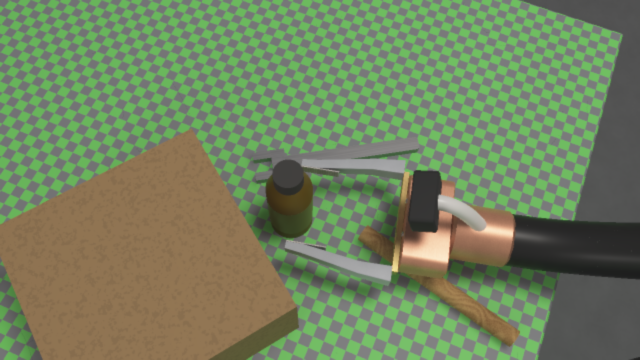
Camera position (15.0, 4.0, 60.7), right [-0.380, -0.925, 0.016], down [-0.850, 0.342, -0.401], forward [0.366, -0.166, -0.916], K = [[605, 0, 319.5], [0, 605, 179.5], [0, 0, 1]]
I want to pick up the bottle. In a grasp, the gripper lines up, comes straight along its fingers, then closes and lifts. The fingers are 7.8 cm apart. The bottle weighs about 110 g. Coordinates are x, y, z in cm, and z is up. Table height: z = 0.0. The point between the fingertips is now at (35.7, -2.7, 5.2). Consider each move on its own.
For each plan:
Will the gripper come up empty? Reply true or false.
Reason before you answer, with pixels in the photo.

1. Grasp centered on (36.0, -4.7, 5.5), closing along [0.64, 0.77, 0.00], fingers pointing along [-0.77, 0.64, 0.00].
Open fingertips: (274, 182) and (349, 204)
Their height above the table: 5.5 cm
Way in: clear.
The fingers overlap it by 1.0 cm from their tips.
They meet a corner or a slope.
That's too steep for friction to hold.
Answer: true

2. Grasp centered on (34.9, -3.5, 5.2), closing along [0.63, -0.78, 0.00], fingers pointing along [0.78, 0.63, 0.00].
Open fingertips: (284, 241) and (322, 176)
Their height above the table: 5.2 cm
Way in: clear.
The fingers overlap it by 0.6 cm from their tips.
They meet a corner or a slope.
That's too steep for friction to hold.
Answer: true

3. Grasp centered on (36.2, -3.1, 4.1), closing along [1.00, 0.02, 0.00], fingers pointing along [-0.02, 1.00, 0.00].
Open fingertips: (281, 169) and (311, 236)
Their height above the table: 4.1 cm
Way in: clear.
The fingers overlap it by 1.6 cm from their tips.
Width at the pads: 4.2 cm
Once gripped, the pads press on it about 15° from head-on.
Weight: about 110 g
Center of mass: (290, 200)
The pads can hold that.
Answer: false

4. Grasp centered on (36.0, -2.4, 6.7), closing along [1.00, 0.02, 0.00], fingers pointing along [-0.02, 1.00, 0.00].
Open fingertips: (273, 162) and (304, 231)
Their height above the table: 6.7 cm
Way in: clear.
The fingers overlap it by 2.4 cm from their tips.
Width at the pads: 4.4 cm
Once gripped, the pads press on it head-on.
Weight: about 110 g
Center of mass: (290, 200)
The pads can hold that.
Answer: false

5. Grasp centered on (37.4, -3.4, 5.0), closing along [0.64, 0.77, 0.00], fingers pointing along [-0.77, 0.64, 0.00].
Open fingertips: (257, 176) and (332, 198)
Their height above the table: 5.0 cm
Way in: clear.
The fingers overlap it by 0.8 cm from their tips.
They meet a corner or a slope.
That's too steep for friction to hold.
Answer: true
